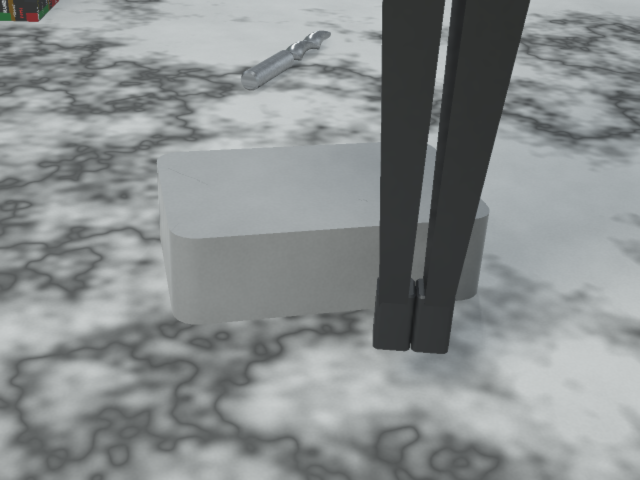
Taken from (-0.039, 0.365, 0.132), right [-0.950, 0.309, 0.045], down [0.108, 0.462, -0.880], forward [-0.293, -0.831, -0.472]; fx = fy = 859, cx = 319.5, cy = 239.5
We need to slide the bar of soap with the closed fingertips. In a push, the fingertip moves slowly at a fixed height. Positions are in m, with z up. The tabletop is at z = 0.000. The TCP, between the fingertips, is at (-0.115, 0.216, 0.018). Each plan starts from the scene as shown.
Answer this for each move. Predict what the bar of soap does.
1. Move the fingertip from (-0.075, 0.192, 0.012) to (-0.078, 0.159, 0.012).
It slides, and turns clockwise by about 15° (seen from above).
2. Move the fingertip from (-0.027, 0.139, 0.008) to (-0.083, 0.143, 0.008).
It slides along with almost no turn.
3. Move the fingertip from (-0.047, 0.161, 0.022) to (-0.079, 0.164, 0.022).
It slides, and turns counterclockwise by about 10° (seen from above).
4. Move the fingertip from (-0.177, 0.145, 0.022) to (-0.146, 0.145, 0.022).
It slides along with almost no turn.
